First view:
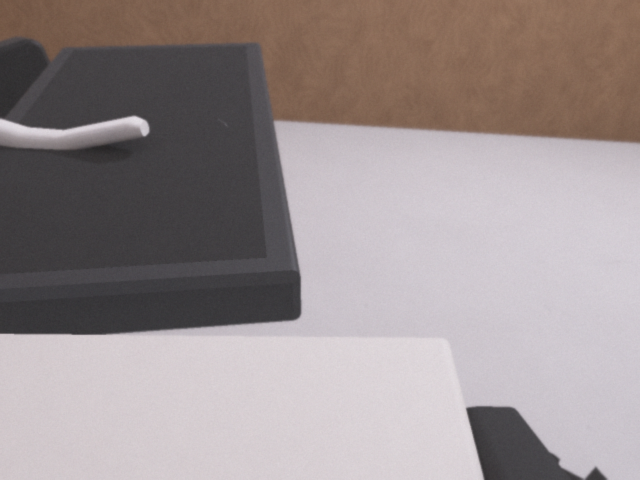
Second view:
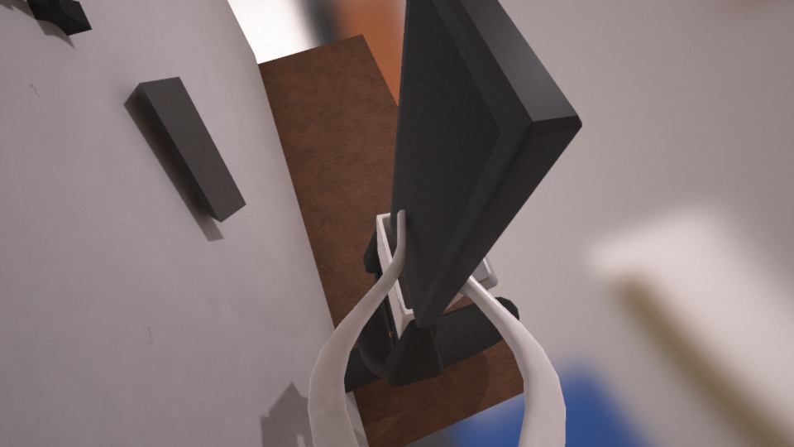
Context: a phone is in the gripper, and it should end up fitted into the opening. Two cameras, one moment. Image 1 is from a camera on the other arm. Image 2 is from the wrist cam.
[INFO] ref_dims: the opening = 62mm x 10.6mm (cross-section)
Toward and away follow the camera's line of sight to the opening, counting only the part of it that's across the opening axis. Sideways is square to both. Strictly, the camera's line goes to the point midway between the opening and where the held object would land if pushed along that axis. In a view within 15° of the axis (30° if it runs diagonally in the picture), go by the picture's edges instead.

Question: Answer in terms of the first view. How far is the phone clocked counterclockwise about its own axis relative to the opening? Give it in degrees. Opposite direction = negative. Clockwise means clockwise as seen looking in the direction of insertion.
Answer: 0
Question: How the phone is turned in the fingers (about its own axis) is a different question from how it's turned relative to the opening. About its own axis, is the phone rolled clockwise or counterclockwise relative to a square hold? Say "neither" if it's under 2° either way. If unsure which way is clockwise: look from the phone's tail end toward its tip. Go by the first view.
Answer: counterclockwise
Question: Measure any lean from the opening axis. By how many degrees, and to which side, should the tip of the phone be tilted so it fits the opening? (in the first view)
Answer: 7° to the left
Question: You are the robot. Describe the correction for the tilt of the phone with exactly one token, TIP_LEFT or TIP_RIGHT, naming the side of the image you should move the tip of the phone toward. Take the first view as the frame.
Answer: TIP_LEFT
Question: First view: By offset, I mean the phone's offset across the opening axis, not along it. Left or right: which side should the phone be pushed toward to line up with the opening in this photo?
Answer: right
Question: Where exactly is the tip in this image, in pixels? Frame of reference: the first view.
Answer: (88, 316)
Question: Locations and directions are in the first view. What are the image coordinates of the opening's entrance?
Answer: (172, 383)
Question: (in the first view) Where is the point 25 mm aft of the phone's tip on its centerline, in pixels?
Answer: (114, 226)
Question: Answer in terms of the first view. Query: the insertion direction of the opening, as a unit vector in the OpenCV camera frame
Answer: [-0.01, 0.53, -0.85]
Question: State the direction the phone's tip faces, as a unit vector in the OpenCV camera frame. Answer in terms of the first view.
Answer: [0.12, 0.53, -0.84]
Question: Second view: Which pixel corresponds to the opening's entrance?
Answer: (401, 257)
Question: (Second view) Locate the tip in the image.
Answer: (410, 268)
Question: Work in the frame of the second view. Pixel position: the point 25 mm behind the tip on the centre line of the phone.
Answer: (415, 248)
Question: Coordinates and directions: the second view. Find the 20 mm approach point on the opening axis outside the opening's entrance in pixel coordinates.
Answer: (402, 238)
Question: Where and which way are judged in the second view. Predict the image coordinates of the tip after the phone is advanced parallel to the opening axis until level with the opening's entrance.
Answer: (409, 279)
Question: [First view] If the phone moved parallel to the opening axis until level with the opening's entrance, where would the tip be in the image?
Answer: (57, 377)
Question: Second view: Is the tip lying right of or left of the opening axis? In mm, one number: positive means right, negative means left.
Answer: 6
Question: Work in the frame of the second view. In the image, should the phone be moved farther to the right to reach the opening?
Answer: No
